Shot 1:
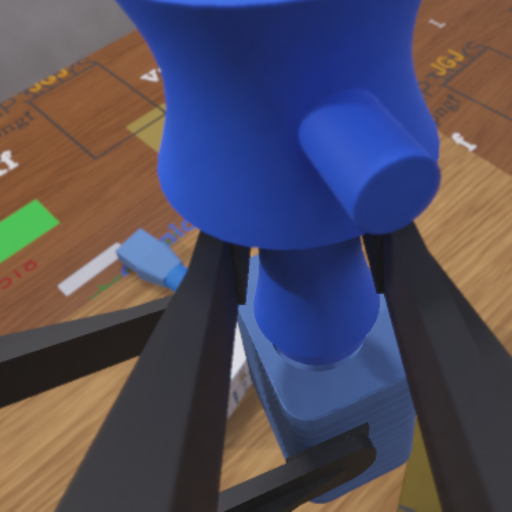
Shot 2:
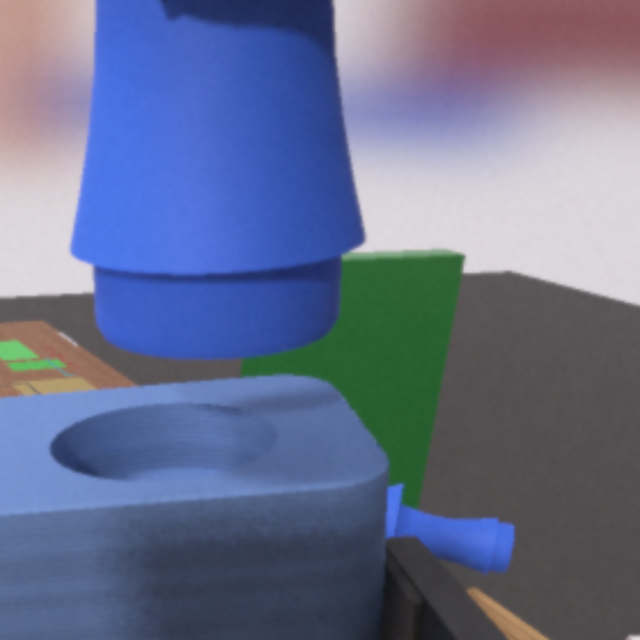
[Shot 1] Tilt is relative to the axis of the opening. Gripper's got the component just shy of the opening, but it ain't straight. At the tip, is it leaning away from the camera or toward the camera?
Away
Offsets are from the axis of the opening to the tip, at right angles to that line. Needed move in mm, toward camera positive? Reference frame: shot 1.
-6 mm
